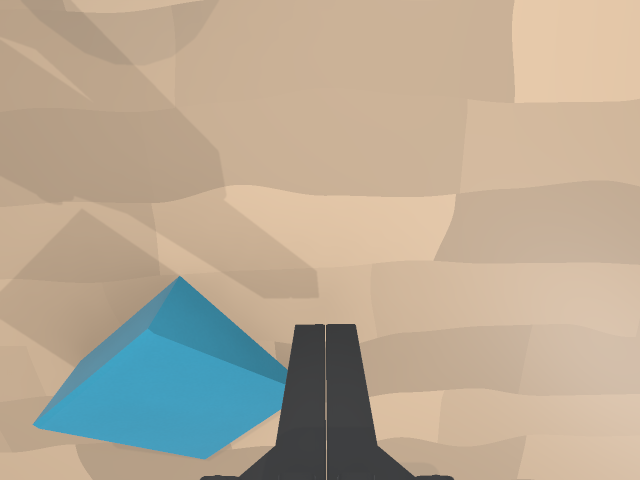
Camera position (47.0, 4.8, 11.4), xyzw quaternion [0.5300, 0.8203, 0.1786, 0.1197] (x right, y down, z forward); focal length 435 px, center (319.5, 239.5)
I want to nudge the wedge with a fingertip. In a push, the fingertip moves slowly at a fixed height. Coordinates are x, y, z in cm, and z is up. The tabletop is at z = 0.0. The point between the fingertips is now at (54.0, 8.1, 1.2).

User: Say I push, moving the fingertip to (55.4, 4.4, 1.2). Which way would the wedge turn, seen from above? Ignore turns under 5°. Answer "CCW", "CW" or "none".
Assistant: CCW

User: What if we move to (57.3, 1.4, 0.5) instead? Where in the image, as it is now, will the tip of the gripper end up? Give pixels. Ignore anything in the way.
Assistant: (80, 327)

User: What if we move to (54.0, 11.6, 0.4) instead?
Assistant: (425, 357)
